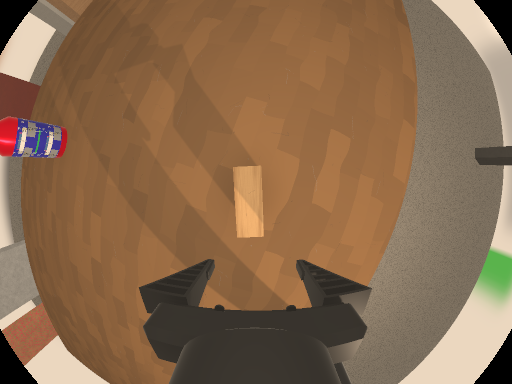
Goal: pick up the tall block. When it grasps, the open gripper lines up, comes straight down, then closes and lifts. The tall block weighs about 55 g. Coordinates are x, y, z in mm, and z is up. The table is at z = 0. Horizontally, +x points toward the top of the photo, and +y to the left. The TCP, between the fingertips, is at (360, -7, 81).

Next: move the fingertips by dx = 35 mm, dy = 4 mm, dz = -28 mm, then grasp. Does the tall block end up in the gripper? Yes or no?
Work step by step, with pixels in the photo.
Open fingertips: (214, 214) and (287, 215)
Their height above the table: 53 mm
Way in: clear.
The fingers overlap it by 21 mm from their tips.
Width at the pads: 21 mm
Once gripped, the pads press on it head-on.
Weight: about 55 g
Center of mass: (250, 197), 15 mm horizontally from the middle of where it's gripped
The pads can hold that.
Answer: Yes
